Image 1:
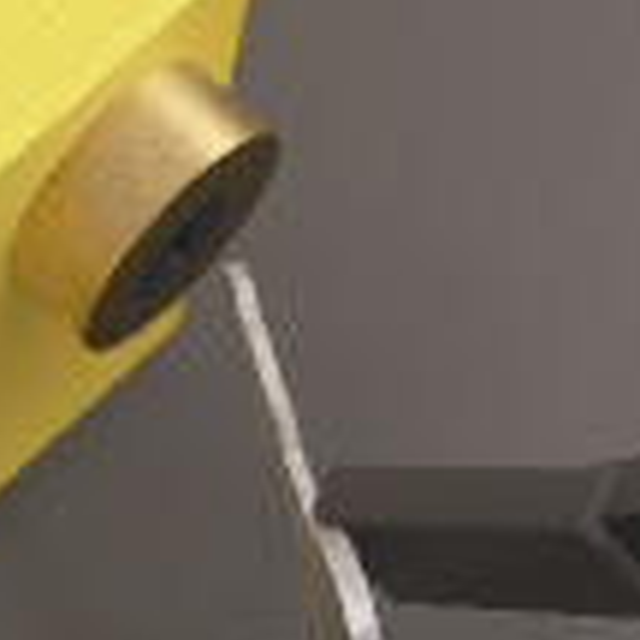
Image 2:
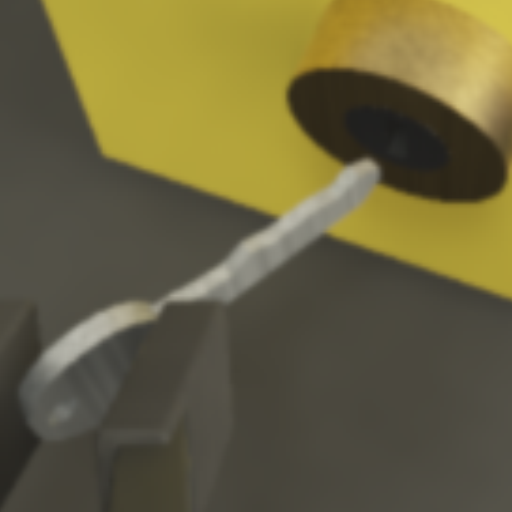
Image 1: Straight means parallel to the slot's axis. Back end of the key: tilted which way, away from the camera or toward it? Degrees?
Toward the camera, 12°
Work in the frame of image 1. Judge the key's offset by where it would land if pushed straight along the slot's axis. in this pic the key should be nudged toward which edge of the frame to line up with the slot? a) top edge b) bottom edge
b
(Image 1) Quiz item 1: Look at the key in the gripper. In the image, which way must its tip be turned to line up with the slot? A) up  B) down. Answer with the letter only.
B
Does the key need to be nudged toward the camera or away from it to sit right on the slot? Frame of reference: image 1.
Away from it
